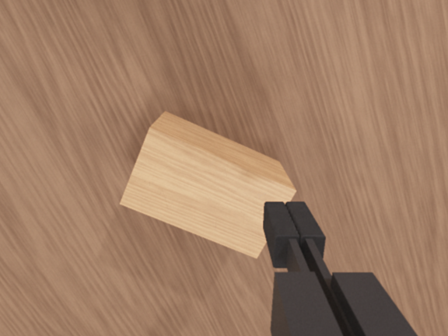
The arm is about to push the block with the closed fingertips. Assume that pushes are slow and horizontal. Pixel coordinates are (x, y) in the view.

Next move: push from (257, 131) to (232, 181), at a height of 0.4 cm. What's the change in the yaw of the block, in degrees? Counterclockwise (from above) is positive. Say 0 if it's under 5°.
-35
